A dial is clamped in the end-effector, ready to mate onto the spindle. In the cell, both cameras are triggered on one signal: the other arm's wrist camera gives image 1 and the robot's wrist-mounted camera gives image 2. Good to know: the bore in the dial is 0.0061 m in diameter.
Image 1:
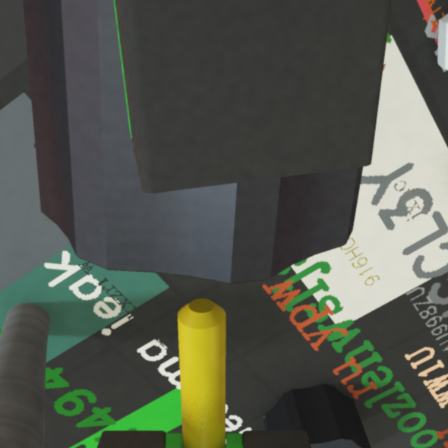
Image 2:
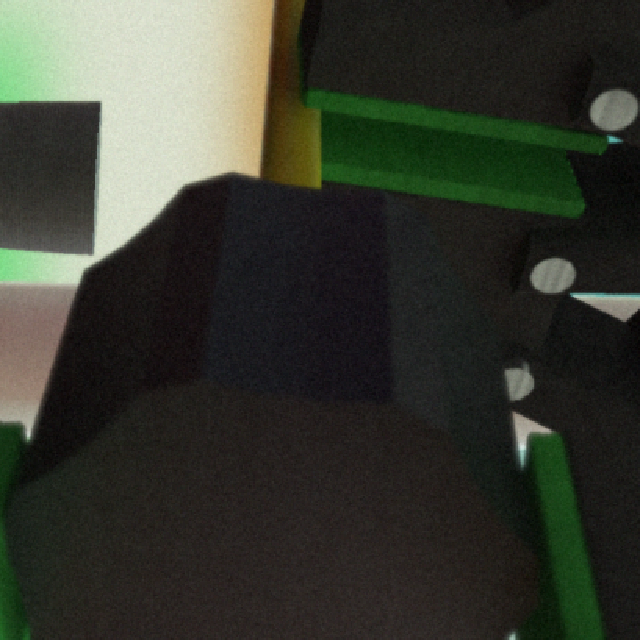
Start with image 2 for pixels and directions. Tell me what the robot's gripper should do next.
Swing the dial's tail end 3° to the far side, pivoting on its leading end. Then push it straight on.

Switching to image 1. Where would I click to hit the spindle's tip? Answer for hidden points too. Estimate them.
(201, 305)

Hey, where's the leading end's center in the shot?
(198, 209)

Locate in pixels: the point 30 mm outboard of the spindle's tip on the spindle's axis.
(196, 44)

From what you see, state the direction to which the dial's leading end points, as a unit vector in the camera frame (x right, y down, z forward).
[-0.05, 0.88, 0.47]

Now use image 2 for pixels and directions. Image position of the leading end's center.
(281, 352)

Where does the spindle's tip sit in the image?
(286, 253)

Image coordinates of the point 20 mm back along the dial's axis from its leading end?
(268, 547)

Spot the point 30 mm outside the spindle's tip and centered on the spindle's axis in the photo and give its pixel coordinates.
(273, 526)

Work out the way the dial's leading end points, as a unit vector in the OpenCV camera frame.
[0.05, -0.44, 0.90]

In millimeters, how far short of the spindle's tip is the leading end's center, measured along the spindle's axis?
12.6 mm

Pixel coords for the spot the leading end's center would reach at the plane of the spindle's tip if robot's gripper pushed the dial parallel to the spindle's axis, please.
(286, 254)

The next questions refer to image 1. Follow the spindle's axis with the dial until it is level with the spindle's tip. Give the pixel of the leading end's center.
(200, 305)
